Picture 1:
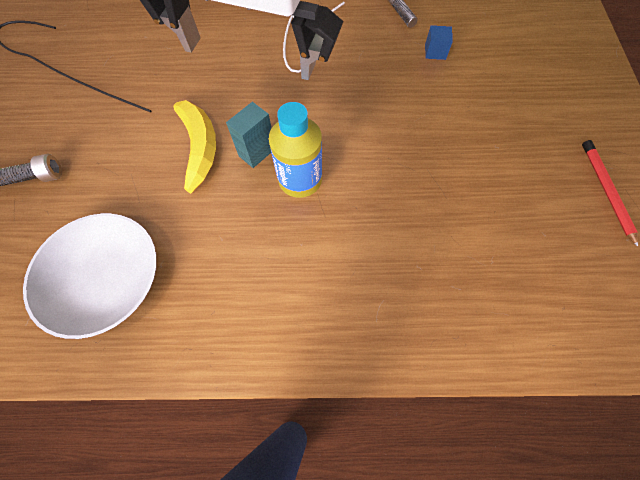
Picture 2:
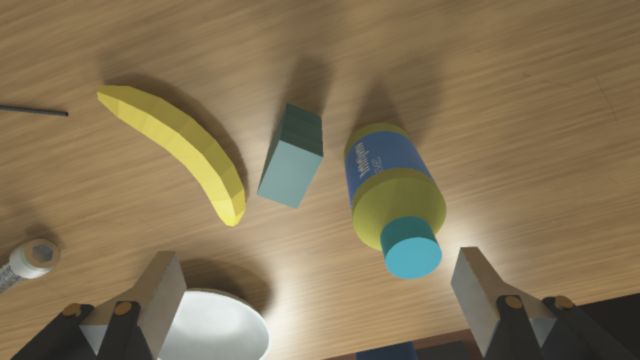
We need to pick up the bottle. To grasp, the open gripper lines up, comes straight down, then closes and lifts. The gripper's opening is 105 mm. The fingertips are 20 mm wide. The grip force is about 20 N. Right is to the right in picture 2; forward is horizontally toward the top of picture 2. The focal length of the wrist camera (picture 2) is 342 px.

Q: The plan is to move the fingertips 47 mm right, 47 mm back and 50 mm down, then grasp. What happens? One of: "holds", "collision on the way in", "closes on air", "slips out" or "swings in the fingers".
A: slips out

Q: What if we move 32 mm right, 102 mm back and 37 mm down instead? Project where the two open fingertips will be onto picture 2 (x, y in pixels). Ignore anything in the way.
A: [285, 341] and [451, 338]
